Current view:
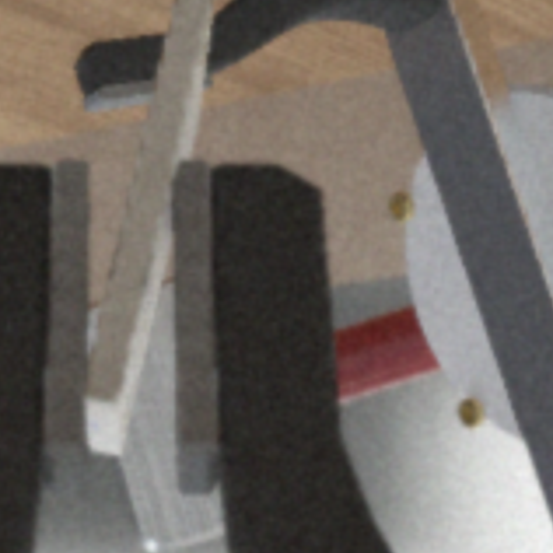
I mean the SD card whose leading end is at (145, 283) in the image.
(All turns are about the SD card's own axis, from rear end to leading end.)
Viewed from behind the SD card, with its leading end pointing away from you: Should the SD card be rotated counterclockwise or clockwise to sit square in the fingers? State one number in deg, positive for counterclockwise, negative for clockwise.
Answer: +13
